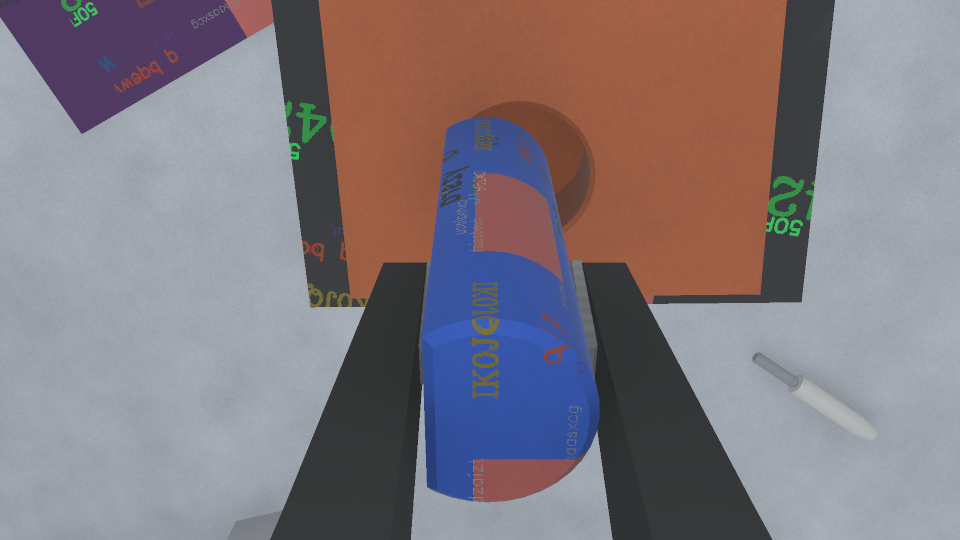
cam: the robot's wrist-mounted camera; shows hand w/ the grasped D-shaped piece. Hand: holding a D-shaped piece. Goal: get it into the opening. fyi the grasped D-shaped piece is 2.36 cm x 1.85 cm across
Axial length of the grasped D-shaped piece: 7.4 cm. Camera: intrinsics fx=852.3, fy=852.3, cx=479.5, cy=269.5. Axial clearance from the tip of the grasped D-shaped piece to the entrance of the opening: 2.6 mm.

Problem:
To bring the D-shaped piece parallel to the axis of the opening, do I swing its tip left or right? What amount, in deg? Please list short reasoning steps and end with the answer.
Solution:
Tip at [484, 178]
50 mm back along its center line: [486, 311]
If it were straight, that would be at [460, 287]
The difference has a component of 29.0 px right
At about 7.75 px/mm, that's 29.0 / 7.75 = 3.7 mm
Its rear end leans asin(3.7 / 50) = 4° that way, so its tip points left
So: right, 4 degrees
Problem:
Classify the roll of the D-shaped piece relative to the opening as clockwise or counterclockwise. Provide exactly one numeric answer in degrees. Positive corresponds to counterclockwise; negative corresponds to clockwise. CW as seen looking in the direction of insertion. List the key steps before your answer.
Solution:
Across its tip, its midline runs from [440, 178] to [528, 178]
Matched to the opening, that would run from [440, 180] to [528, 176]
So it's rolled about 3° clockwise
So: -3
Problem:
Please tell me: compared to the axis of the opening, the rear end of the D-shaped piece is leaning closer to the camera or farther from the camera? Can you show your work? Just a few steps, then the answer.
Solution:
If it were straight, the D-shaped piece would be seen about 17° from end-on
It's seen about 20° from end-on
Its rear end leans 20 - 17 = 3° farther from the camera, so its tip points closer to the camera
So: farther
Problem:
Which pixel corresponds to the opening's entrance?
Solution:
[519, 176]
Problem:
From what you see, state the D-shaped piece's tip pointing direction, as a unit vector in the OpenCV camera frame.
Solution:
[0.00, -0.44, 0.90]
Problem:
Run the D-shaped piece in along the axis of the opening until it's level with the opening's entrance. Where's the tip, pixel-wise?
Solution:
[485, 174]
